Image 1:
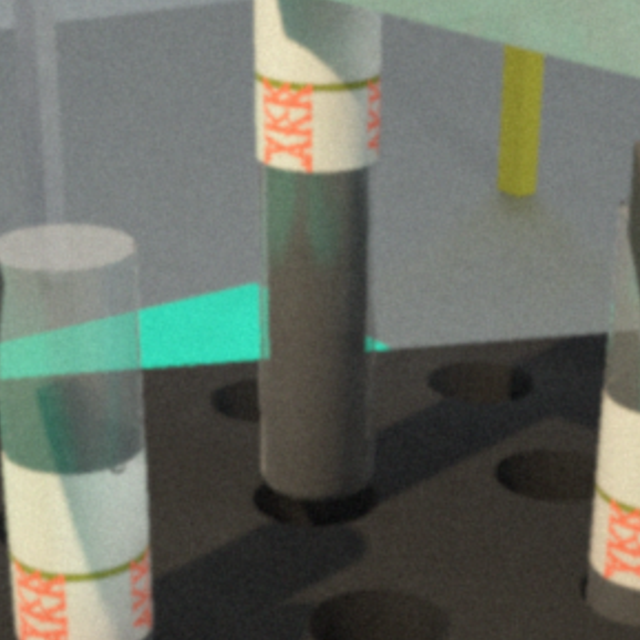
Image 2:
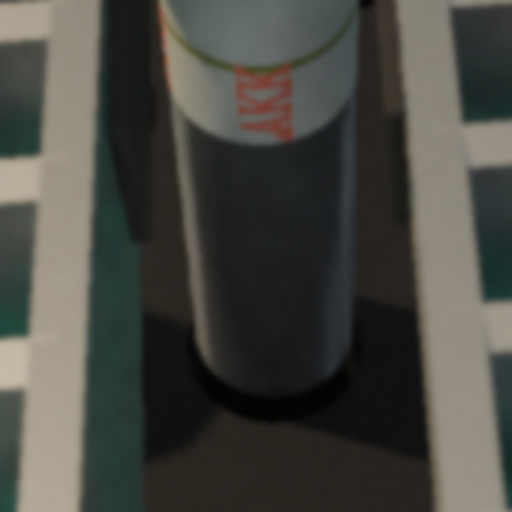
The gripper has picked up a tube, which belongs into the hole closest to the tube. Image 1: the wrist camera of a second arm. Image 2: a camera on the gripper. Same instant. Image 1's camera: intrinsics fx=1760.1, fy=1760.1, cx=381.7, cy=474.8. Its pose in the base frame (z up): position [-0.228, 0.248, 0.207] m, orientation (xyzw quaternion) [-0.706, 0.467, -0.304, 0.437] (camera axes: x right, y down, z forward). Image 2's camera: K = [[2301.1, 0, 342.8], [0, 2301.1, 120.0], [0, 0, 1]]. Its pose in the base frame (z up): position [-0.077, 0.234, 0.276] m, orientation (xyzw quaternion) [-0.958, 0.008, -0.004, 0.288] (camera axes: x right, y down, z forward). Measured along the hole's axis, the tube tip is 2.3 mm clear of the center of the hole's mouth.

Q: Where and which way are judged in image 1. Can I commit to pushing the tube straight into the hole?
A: Yes. It's lined up and straight, so push it straight in.

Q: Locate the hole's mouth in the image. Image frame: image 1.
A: (315, 497)

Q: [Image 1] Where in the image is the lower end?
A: (317, 477)

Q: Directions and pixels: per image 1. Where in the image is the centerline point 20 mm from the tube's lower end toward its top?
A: (317, 292)

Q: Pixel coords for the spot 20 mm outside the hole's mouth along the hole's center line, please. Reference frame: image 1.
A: (316, 314)

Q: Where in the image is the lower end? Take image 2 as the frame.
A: (274, 331)

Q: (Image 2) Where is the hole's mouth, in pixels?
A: (275, 343)

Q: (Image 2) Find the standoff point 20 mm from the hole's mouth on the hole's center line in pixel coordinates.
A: (268, 201)

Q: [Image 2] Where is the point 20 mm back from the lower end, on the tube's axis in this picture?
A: (267, 184)

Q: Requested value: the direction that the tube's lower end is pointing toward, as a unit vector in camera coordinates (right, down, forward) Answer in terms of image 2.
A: [0.00, 0.55, 0.83]

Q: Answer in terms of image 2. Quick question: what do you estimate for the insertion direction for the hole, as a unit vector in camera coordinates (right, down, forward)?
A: [0.00, 0.55, 0.83]

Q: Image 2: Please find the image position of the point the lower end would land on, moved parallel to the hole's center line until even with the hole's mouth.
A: (275, 346)

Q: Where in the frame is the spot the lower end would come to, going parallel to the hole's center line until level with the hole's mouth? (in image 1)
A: (317, 498)
